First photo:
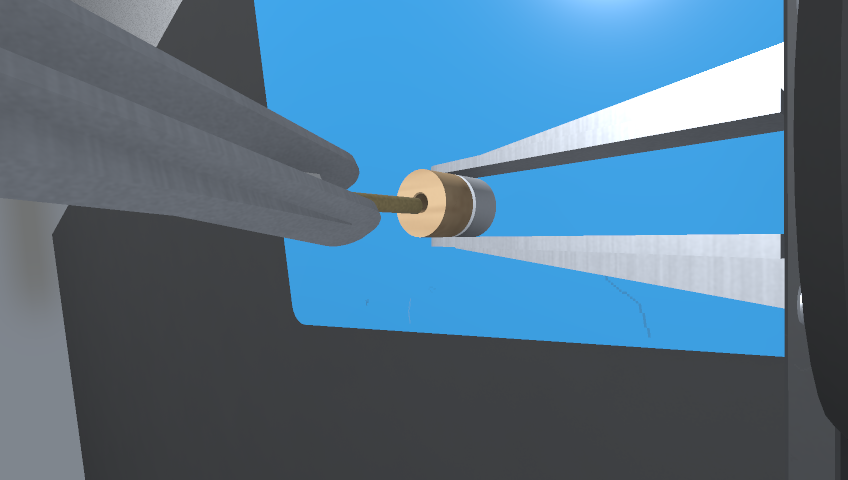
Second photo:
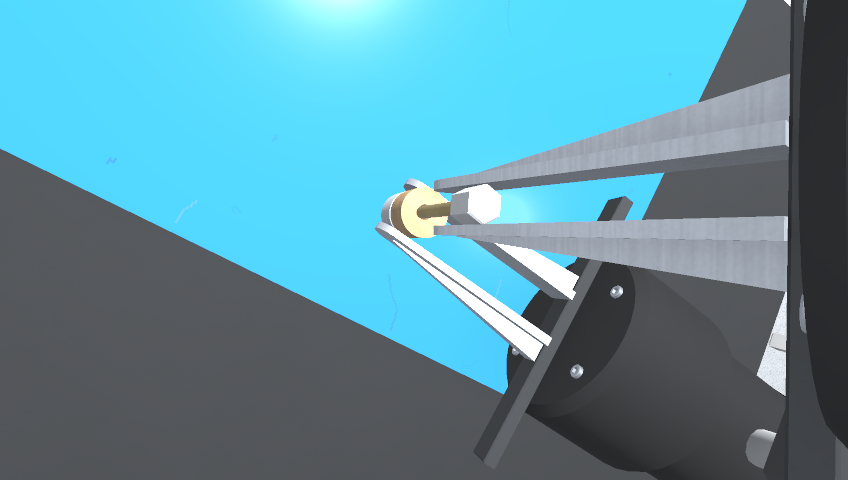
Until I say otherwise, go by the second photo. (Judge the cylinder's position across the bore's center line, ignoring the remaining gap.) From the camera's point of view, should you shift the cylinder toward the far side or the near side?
The far side
